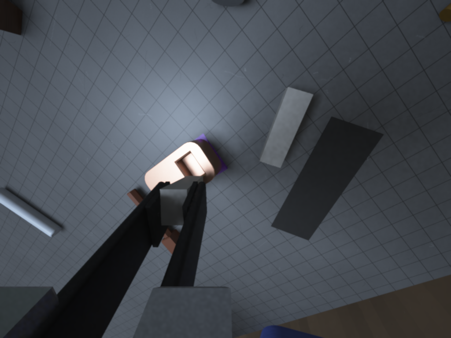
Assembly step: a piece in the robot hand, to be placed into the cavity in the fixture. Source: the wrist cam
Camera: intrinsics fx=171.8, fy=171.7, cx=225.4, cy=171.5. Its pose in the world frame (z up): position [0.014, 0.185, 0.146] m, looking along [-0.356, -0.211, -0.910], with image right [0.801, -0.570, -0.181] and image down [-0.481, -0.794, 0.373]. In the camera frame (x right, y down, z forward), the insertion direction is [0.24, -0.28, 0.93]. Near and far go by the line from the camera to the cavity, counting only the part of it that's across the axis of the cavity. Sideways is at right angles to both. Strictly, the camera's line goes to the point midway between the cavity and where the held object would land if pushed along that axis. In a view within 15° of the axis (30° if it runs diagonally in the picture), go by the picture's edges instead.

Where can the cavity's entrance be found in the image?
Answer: (190, 168)
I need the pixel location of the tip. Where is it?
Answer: (195, 186)
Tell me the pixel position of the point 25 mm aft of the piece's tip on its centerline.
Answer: (187, 194)
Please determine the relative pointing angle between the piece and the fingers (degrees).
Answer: 15
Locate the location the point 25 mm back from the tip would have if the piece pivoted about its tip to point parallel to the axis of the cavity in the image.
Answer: (177, 202)
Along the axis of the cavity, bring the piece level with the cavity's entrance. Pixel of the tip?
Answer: (198, 183)
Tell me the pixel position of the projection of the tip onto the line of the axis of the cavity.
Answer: (186, 170)
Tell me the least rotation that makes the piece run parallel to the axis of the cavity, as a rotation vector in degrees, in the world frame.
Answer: [2, -18, 2]
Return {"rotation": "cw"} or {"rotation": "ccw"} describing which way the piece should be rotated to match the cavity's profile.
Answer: {"rotation": "ccw"}
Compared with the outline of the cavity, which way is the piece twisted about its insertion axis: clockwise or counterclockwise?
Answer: It's twisted clockwise.
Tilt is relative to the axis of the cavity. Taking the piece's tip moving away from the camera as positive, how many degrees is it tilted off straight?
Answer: 18°
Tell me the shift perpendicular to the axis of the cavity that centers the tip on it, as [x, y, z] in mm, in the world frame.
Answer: [1.4, 13.2, -1.4]
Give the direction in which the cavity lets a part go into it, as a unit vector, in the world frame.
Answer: [0.00, -0.11, -0.99]
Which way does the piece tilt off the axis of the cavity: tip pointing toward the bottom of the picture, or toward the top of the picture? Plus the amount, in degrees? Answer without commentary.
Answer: 1 deg down
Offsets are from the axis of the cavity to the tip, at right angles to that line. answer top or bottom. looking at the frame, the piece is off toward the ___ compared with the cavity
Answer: bottom
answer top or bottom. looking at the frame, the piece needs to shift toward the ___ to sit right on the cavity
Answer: top
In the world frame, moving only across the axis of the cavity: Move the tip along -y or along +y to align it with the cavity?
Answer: +y
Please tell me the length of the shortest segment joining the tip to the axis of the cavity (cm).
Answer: 1.34
